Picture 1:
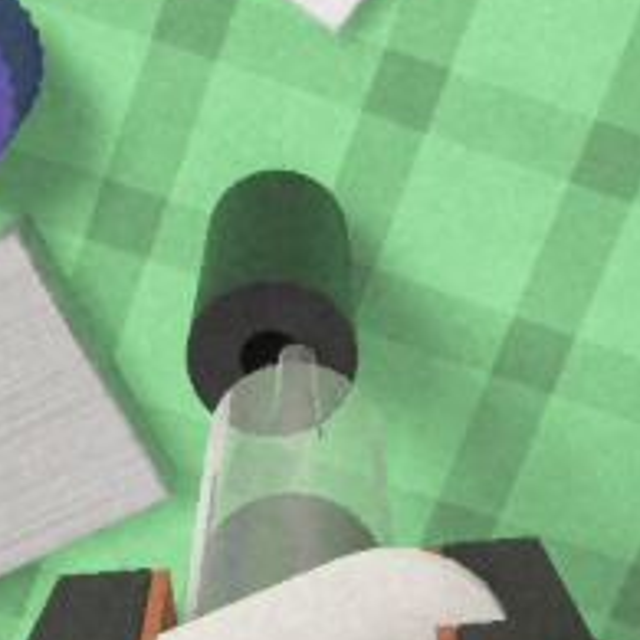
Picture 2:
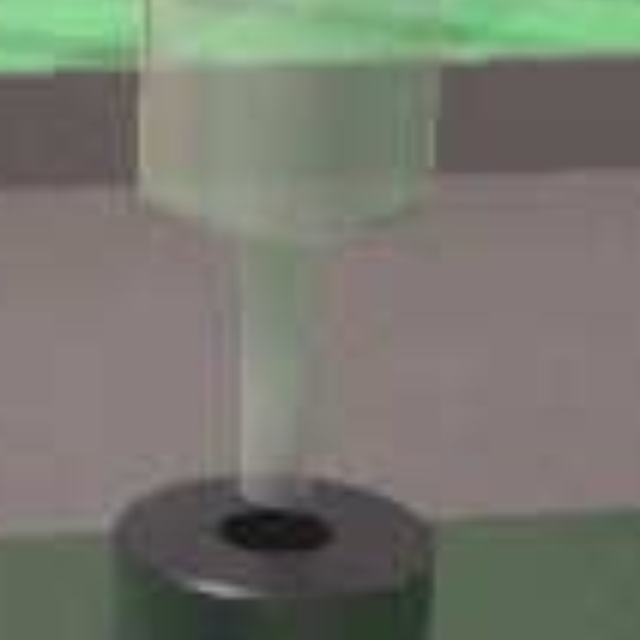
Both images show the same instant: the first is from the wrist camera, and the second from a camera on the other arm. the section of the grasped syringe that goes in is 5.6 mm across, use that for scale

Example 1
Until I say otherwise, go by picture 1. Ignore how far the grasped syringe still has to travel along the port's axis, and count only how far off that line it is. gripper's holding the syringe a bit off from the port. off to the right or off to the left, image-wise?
to the right
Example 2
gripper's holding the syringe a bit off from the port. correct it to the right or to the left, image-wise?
to the left
